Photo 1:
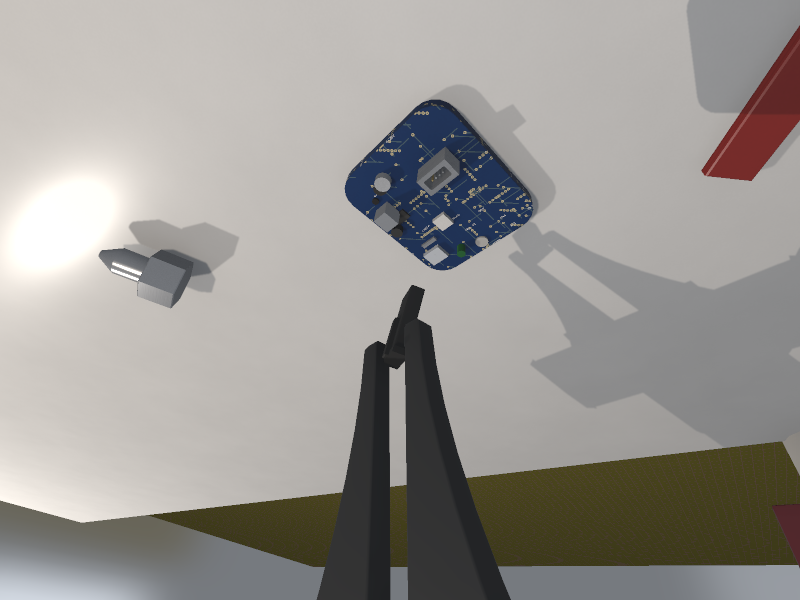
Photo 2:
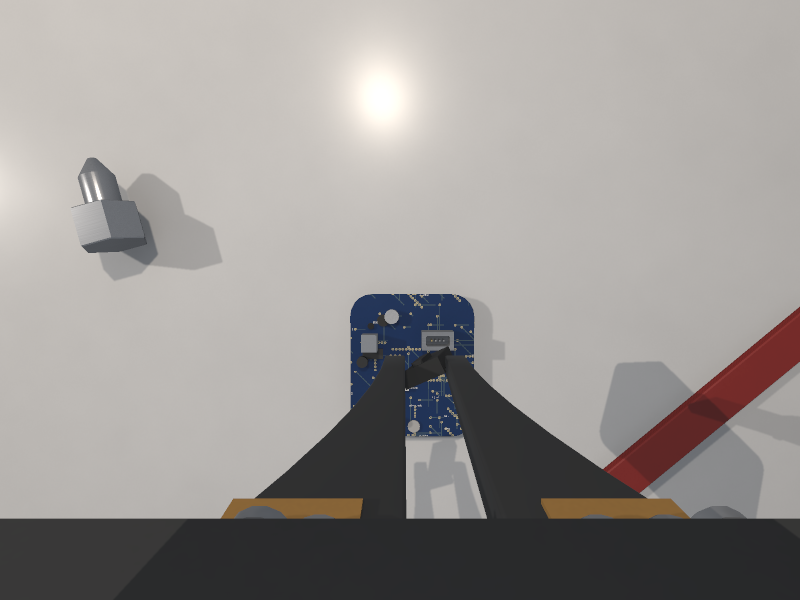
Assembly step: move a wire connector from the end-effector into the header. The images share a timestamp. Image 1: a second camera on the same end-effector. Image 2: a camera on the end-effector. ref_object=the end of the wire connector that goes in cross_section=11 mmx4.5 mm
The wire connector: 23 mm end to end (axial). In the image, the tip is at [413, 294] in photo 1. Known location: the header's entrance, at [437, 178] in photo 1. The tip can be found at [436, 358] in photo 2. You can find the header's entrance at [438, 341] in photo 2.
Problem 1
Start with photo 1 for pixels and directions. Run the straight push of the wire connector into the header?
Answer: Not yet. Tilt the wire connector's back end 8 degrees right and 11 degrees toward the camera, pivoting on its tip. Roll it 26 degrees clockwise, as seen from its back end. Move the wire connector 4.7 mm right and 2.1 mm toward the camera. Then push it straight in.
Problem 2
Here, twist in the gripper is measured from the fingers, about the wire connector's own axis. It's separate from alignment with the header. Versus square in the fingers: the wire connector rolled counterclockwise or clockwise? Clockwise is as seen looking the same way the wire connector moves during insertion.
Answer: Counterclockwise
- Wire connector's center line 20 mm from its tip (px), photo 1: [397, 350]
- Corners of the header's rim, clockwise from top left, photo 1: [423, 182], [443, 165], [452, 174], [431, 190]
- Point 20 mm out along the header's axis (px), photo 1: [435, 206]
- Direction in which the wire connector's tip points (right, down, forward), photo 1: [0.25, -0.84, 0.49]
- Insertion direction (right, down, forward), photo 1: [0.10, -0.74, 0.66]
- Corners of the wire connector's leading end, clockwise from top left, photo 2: [419, 358], [448, 345], [454, 358], [425, 370]
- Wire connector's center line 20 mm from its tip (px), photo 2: [424, 371]
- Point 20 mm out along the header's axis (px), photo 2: [440, 346]
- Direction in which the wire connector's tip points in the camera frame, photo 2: [0.26, -0.05, 0.96]
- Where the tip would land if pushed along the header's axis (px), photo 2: [428, 337]
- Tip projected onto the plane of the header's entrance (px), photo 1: [426, 182]
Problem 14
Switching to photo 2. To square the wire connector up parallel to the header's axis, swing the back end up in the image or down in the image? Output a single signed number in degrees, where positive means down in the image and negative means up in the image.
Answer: -1
